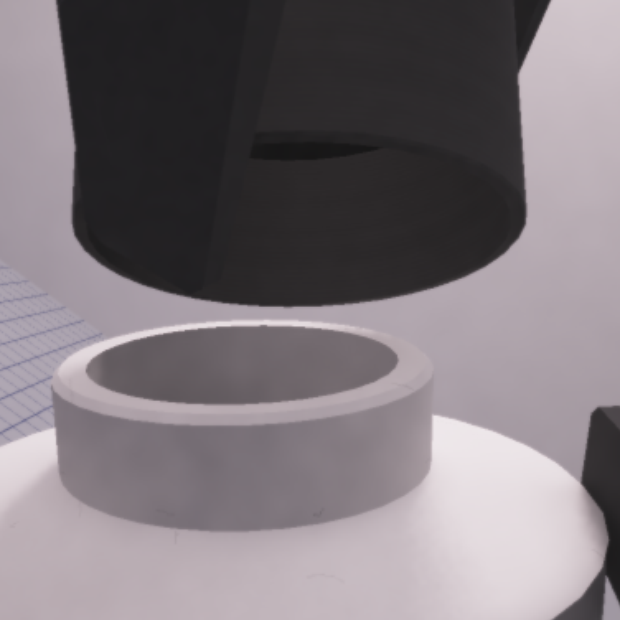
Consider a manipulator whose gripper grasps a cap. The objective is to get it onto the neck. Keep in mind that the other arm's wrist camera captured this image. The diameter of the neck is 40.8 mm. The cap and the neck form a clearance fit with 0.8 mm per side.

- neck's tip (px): (241, 359)
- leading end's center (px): (296, 239)
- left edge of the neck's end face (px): (62, 363)
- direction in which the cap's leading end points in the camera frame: [-0.01, 0.97, -0.23]
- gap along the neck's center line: 13 mm
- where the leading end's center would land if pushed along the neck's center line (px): (298, 363)
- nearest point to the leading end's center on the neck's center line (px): (237, 238)
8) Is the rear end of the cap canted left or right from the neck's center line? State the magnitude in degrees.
1 deg right
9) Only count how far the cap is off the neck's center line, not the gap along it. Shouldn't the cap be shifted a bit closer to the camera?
No
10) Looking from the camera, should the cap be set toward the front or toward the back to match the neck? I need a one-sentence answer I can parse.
It should be set toward the back.
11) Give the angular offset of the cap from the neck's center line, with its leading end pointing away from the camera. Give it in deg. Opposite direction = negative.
-29
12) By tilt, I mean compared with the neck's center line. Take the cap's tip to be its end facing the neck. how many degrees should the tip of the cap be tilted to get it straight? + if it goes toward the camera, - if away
-29°
